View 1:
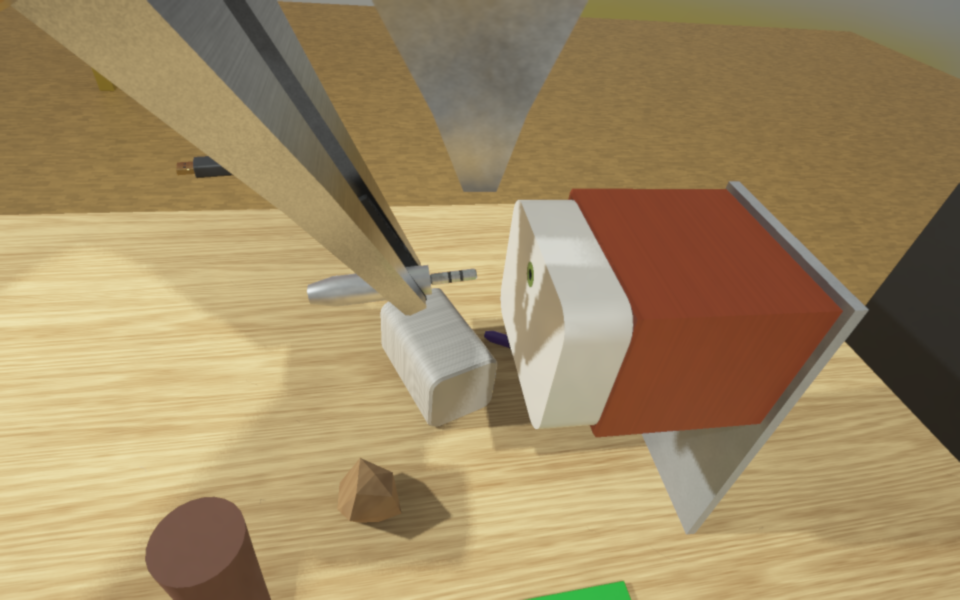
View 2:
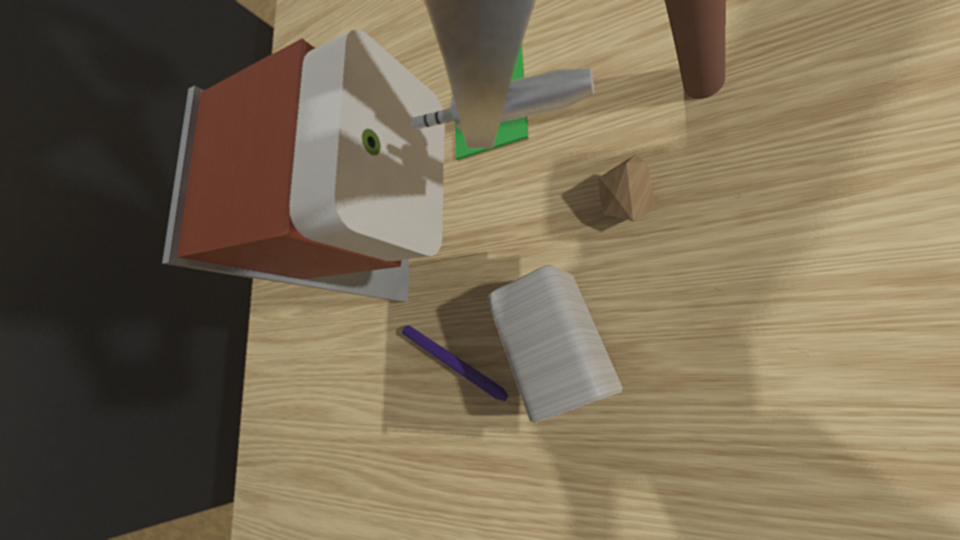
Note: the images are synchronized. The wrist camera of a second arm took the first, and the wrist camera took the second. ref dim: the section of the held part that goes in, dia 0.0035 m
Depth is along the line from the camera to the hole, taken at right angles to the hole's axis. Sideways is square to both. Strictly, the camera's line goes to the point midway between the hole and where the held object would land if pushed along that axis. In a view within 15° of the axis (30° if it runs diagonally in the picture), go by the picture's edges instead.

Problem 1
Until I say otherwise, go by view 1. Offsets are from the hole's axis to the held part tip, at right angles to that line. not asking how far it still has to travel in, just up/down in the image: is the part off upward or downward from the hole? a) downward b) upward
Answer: b

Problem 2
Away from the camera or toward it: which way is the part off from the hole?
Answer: toward

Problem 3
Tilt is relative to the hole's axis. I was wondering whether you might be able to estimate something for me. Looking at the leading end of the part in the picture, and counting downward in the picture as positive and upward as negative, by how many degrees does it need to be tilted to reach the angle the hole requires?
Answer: +6°

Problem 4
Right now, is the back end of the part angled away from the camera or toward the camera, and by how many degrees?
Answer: Away from the camera, 4 degrees
